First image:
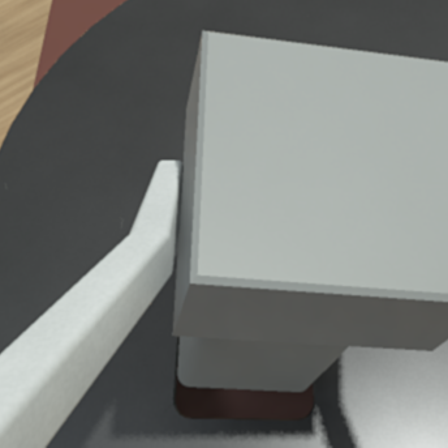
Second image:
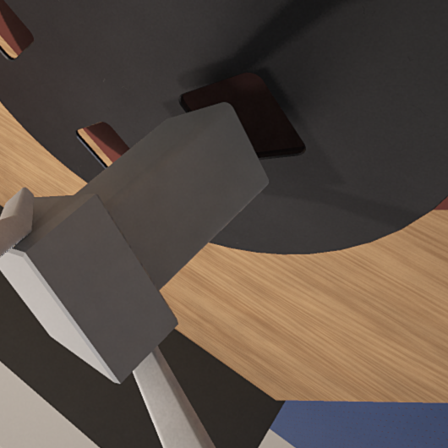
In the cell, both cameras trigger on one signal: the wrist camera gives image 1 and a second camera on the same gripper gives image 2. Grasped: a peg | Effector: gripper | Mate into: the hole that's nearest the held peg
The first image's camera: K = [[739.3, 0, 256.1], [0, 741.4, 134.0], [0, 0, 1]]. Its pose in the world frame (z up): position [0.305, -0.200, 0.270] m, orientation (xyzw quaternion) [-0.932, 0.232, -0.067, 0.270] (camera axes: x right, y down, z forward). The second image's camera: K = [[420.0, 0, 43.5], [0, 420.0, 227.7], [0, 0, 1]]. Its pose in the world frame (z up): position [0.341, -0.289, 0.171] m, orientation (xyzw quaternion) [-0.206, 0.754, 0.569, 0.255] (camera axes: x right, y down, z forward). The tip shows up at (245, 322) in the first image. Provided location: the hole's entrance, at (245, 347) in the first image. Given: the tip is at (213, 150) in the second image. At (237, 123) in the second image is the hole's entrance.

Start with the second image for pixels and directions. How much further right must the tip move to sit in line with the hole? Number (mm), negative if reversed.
1.3
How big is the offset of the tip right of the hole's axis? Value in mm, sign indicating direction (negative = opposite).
-1.3
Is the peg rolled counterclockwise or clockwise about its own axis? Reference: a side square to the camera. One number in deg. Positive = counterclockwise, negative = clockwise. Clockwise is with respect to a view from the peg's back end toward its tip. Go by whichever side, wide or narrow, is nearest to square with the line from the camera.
-23.9
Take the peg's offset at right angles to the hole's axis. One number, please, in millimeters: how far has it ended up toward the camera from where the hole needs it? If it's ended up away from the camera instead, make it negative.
-2.0 mm
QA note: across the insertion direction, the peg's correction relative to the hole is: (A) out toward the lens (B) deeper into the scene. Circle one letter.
A
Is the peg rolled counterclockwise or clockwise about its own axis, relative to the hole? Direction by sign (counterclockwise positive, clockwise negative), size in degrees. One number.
0.8
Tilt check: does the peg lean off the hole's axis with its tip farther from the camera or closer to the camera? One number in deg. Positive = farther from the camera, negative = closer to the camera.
5.6
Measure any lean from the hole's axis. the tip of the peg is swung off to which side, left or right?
right
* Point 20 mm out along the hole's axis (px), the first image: (244, 325)
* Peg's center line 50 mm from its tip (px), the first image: (286, 249)
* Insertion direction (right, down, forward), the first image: [0.00, 0.53, 0.85]
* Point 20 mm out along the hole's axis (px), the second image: (210, 159)
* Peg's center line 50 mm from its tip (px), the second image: (124, 229)
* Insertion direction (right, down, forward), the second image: [0.62, -0.75, 0.22]
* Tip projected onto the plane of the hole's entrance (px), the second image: (232, 124)
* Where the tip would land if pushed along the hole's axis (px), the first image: (245, 338)
